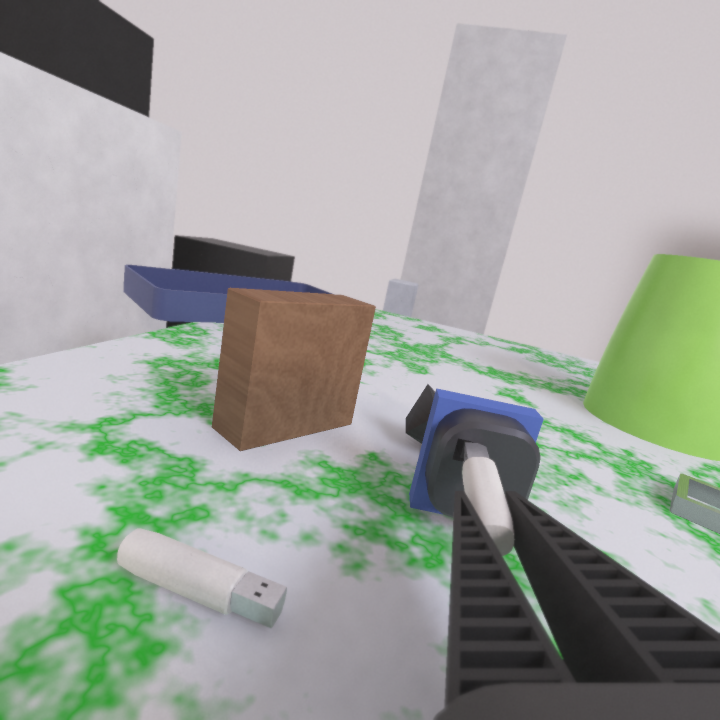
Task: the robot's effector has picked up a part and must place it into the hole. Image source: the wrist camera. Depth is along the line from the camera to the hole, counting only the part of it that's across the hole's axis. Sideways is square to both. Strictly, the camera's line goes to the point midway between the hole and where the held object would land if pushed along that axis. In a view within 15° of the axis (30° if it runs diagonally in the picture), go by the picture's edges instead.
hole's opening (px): (465, 451)
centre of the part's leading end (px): (474, 452)
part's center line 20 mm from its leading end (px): (481, 483)
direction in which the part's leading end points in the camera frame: [0.14, -0.28, 0.95]

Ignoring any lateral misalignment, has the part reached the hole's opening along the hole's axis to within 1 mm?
yes
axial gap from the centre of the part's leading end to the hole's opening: 0.5 mm
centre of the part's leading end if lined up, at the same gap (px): (465, 451)
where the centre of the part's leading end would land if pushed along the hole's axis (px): (474, 452)
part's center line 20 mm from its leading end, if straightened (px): (486, 482)

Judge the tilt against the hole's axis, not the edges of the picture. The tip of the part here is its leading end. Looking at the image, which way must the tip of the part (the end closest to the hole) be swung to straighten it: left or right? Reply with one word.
left

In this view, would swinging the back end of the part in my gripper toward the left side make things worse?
Yes

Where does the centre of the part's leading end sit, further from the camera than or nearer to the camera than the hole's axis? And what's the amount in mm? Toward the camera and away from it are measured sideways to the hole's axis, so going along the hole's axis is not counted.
further, 1.5 mm

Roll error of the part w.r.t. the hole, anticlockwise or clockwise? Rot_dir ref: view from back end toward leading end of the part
anticlockwise

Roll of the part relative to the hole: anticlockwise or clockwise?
anticlockwise
